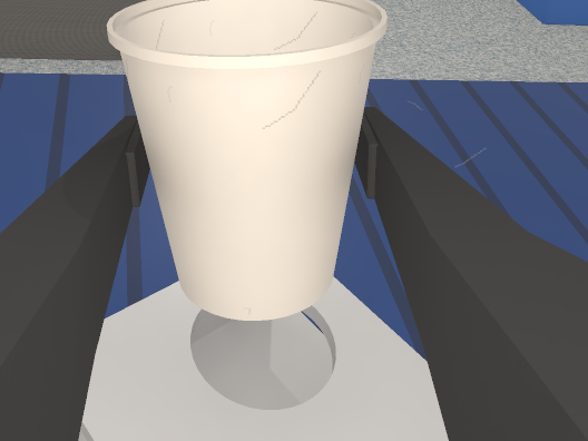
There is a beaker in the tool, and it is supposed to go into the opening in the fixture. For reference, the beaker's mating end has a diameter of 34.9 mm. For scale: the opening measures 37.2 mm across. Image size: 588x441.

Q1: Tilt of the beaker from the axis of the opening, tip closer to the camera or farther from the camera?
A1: Closer
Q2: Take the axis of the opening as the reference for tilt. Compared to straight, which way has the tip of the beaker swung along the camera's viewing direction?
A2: Toward the camera
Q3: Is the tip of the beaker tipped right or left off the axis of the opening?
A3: Right
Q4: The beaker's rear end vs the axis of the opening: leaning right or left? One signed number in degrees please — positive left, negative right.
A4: 10
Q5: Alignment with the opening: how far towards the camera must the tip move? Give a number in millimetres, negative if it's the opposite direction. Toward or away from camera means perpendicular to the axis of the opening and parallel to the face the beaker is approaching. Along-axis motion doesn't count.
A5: -3.3
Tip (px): (256, 269)
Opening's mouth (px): (263, 341)
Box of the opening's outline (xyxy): [190, 285, 335, 409]
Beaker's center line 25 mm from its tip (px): (252, 171)
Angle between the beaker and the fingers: 90°
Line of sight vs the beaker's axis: 55°
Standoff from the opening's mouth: 28.4 mm
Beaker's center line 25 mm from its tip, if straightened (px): (270, 185)
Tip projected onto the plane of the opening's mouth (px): (241, 348)
